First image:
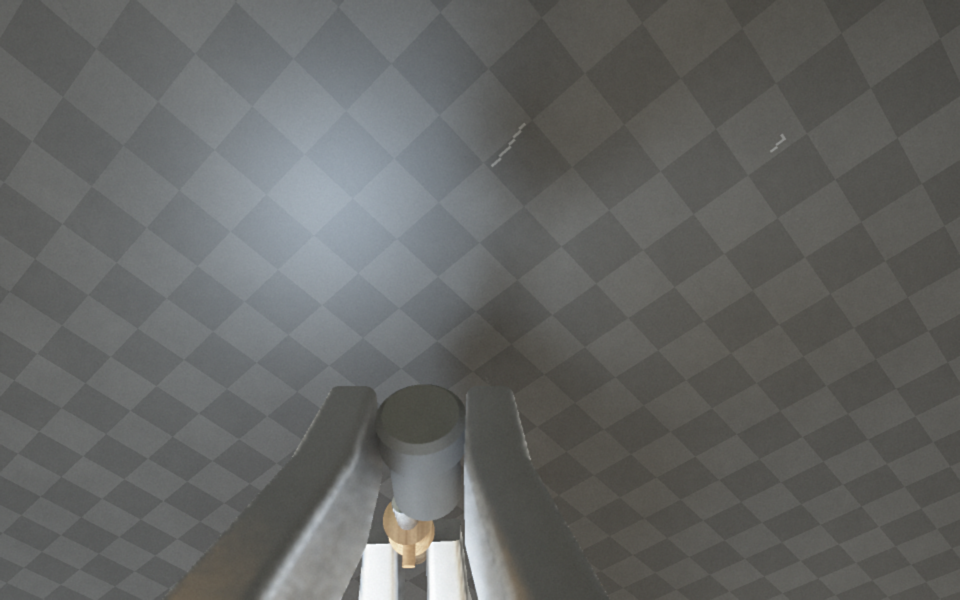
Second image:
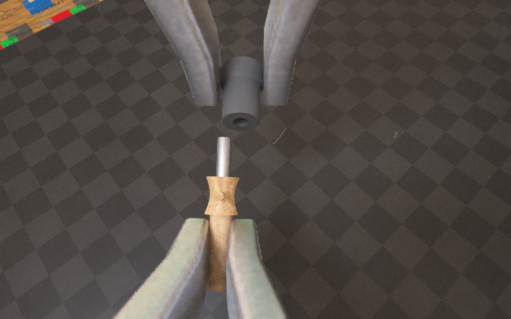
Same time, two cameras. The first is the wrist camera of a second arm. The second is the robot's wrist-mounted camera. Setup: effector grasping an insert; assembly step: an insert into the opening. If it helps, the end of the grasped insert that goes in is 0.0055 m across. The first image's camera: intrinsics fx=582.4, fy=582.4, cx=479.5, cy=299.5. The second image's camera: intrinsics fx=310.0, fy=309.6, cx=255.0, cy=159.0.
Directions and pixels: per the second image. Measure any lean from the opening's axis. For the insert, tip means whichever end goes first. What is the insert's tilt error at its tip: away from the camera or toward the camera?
The tip is off by 18° toward the camera.
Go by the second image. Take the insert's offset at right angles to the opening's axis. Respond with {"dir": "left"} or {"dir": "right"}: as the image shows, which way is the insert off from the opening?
{"dir": "left"}
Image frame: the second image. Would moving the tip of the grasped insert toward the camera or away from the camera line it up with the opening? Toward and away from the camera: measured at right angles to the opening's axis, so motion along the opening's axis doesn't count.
Toward
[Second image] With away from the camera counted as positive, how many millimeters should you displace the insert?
-2.0 mm
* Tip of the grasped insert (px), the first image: (403, 501)
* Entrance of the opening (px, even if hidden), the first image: (427, 491)
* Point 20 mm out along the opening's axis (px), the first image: (432, 539)
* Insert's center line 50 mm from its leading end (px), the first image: (416, 548)
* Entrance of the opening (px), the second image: (240, 122)
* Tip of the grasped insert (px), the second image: (224, 138)
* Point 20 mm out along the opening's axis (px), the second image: (239, 170)
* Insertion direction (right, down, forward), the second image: [0.01, -0.92, 0.40]
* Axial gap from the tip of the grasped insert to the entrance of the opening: 0.0063 m
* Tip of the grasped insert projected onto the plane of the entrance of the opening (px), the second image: (225, 124)
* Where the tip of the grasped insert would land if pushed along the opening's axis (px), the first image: (401, 486)
